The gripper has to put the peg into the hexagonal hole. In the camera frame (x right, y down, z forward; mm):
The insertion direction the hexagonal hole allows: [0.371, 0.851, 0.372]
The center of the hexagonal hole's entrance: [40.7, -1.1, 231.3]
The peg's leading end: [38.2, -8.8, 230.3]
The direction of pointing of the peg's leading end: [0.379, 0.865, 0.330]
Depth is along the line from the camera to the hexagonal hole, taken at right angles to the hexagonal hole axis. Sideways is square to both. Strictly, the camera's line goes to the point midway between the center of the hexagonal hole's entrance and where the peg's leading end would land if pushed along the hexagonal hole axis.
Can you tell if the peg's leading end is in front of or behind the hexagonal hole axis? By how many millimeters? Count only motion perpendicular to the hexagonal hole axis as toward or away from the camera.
2.1 mm behind
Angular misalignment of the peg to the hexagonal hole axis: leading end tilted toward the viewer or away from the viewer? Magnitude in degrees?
3 degrees toward
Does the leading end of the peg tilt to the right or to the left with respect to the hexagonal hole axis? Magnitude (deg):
1 degree right
